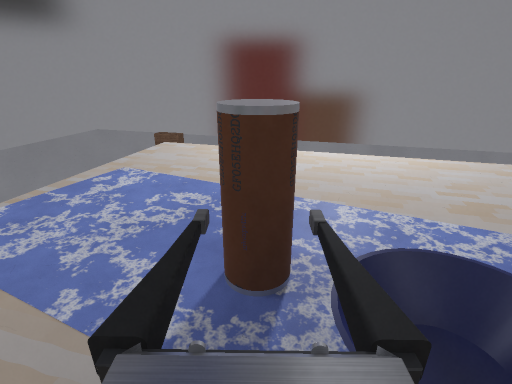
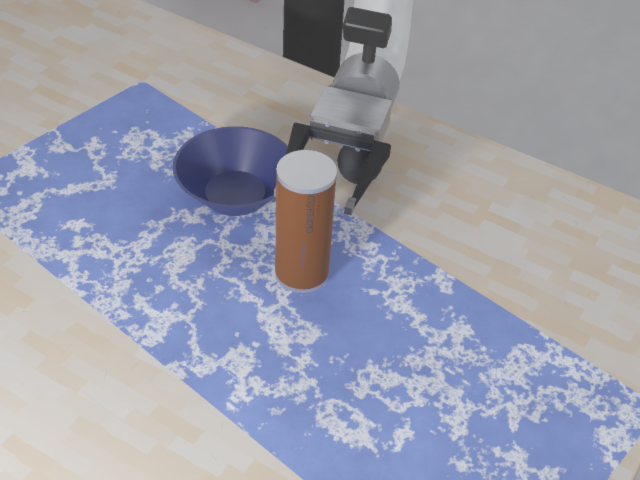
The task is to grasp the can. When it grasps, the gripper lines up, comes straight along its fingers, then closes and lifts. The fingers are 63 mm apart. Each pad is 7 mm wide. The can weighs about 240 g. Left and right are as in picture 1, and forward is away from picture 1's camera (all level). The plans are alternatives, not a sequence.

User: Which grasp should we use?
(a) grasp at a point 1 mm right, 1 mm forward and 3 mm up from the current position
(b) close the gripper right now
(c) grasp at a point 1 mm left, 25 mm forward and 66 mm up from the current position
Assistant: (c)

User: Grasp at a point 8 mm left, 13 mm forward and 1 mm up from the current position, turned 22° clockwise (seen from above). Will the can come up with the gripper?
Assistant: No

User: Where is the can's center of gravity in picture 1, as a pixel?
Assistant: (257, 197)

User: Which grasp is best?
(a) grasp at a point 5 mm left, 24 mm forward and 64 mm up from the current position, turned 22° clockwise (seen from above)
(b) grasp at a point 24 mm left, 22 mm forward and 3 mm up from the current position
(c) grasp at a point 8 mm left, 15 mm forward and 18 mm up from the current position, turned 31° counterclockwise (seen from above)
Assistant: (a)
